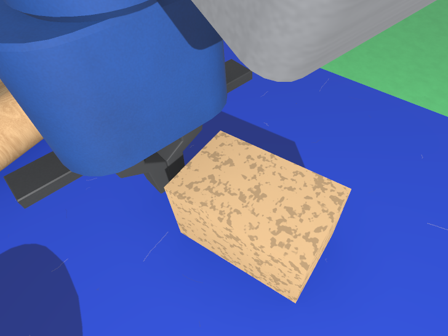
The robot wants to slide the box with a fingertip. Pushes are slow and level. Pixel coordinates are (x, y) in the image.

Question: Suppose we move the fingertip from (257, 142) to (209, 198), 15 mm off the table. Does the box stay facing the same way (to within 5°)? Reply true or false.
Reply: false
